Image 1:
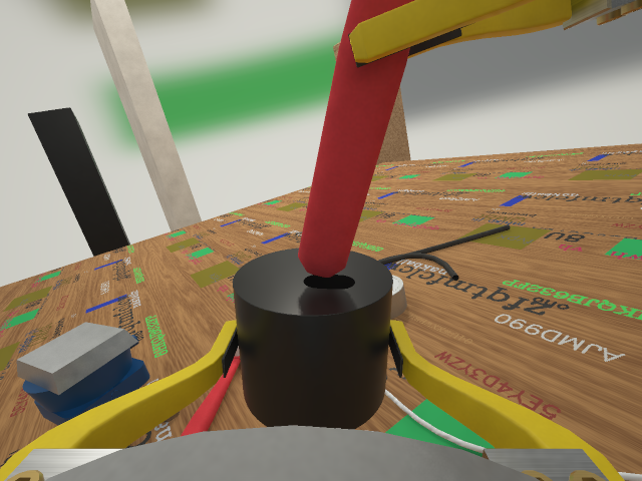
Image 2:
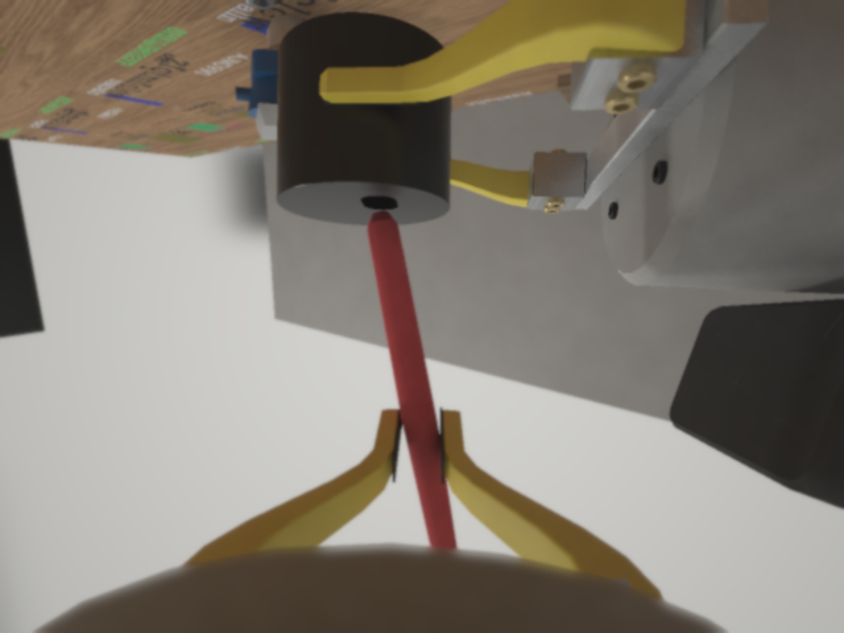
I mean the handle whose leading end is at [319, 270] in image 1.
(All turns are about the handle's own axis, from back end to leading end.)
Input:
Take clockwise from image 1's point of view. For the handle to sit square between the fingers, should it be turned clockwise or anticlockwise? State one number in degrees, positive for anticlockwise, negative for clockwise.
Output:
-1

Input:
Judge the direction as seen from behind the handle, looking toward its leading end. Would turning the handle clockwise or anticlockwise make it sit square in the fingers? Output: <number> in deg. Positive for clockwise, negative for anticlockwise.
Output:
1

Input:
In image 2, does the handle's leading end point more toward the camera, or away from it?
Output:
away
